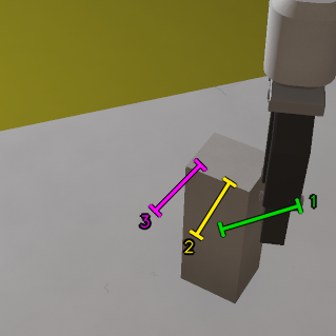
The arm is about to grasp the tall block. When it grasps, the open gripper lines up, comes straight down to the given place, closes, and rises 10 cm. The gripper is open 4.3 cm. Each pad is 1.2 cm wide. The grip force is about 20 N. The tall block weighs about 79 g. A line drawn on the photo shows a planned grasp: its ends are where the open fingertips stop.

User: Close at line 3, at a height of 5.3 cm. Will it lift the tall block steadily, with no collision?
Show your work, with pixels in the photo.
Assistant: Open fingertips: (155, 210) and (200, 164)
Way in: clear.
Between the pads: nothing. They close 0.5 cm to the side of it.
Answer: No.
